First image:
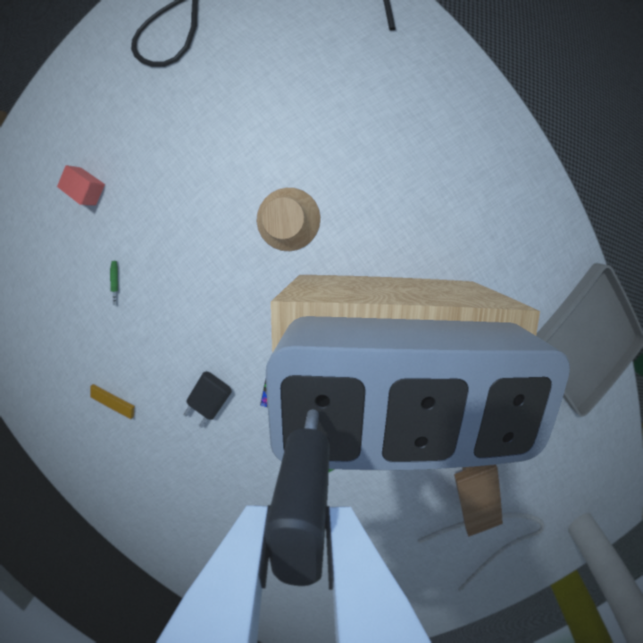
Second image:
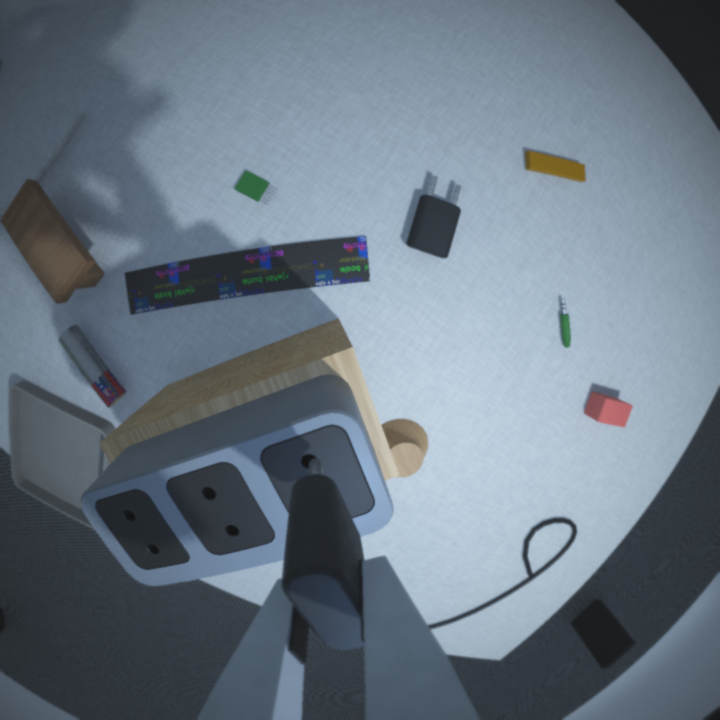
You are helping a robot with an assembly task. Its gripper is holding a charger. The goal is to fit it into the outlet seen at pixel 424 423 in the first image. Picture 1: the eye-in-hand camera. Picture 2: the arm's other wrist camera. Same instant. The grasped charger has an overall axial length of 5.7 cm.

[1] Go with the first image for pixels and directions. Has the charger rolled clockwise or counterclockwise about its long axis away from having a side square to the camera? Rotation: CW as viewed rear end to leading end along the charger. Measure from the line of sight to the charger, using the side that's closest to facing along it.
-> Counterclockwise

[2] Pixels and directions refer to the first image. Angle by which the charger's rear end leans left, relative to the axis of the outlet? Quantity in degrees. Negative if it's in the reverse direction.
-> 0

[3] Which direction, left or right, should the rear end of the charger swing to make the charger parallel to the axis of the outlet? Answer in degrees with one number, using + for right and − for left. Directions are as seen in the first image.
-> 0

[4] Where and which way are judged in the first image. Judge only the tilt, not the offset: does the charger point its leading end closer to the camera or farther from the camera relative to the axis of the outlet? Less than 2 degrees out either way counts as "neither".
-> neither

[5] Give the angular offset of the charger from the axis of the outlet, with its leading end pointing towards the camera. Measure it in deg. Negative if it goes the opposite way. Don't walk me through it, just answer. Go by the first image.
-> 1
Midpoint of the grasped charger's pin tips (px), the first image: (313, 434)
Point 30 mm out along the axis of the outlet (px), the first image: (442, 471)
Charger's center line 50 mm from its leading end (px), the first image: (297, 539)
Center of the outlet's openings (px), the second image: (220, 513)
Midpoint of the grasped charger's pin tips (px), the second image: (326, 485)
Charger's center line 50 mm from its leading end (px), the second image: (331, 593)
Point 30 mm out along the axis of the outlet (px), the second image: (202, 566)
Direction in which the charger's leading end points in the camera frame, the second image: [-0.11, -0.22, 0.97]
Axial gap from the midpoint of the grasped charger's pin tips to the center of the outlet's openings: 6.4 mm
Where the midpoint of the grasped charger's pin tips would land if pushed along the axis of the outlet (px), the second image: (325, 476)
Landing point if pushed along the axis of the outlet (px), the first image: (314, 425)
